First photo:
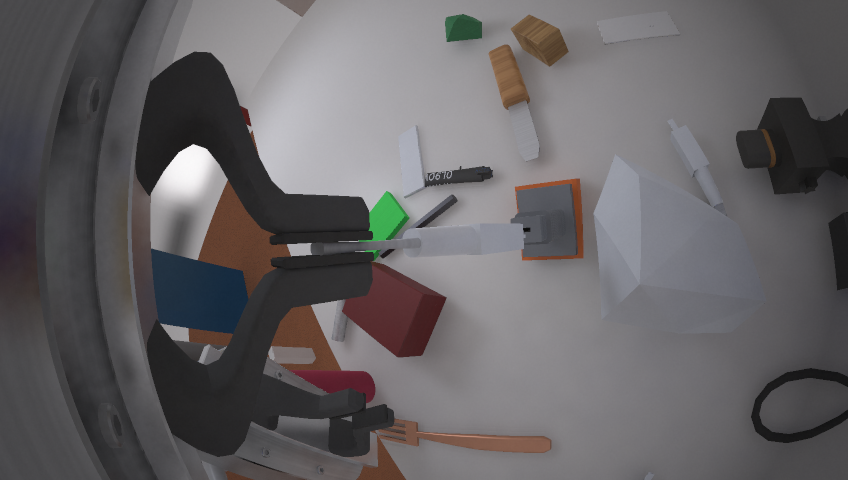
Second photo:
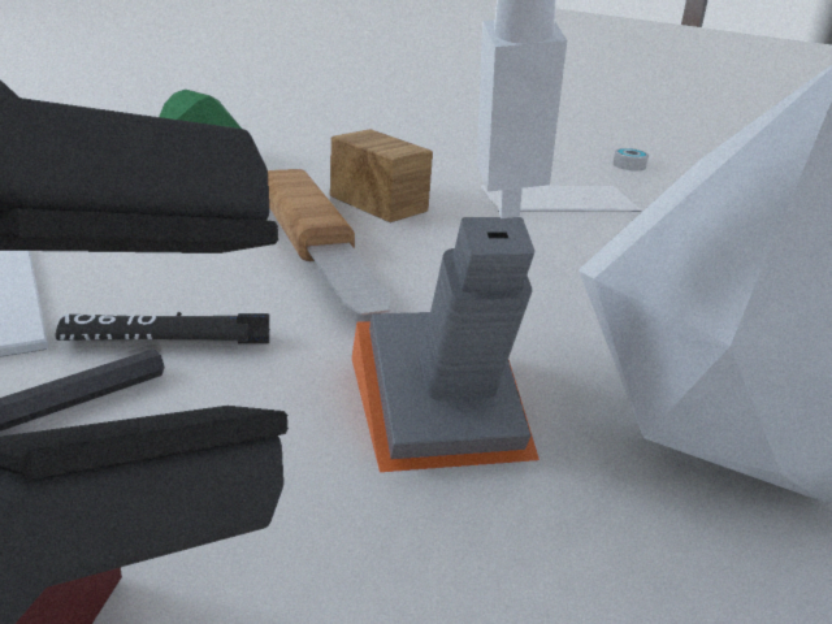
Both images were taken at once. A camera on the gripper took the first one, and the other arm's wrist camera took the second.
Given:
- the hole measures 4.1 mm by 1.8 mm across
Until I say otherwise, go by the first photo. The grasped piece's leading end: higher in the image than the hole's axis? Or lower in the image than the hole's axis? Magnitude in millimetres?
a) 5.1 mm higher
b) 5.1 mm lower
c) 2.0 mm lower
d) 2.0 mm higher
c
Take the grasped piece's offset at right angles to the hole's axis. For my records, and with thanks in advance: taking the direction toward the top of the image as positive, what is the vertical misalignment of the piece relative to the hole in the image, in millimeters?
-2.0 mm
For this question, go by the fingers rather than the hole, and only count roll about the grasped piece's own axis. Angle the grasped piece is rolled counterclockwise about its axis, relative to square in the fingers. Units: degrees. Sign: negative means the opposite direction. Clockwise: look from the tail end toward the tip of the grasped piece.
0
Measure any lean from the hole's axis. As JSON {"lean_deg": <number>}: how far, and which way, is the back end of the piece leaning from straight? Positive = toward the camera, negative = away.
{"lean_deg": -7}
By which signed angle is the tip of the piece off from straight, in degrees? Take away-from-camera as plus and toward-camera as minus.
-7°
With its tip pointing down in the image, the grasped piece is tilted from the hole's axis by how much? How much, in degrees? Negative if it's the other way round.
+6
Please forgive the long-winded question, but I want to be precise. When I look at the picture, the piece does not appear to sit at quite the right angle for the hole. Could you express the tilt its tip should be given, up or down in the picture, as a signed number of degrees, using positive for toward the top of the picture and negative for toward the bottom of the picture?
+6°
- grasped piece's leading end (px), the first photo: (521, 236)
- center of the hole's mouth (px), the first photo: (525, 229)
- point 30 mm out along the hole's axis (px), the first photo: (497, 237)
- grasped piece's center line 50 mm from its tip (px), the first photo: (431, 241)
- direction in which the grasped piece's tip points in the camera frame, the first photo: [0.72, -0.04, 0.70]
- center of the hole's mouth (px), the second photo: (497, 235)
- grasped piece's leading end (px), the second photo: (509, 215)
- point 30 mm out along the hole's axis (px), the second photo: (535, 102)
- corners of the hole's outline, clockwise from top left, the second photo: (486, 232), (506, 231), (509, 238), (488, 238)
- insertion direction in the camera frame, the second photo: [-0.13, 0.66, 0.73]
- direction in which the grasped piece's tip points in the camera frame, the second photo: [0.02, 0.71, 0.70]
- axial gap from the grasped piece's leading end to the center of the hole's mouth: 6.7 mm
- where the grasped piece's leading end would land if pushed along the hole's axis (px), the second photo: (501, 242)
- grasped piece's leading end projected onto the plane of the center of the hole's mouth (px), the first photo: (526, 234)
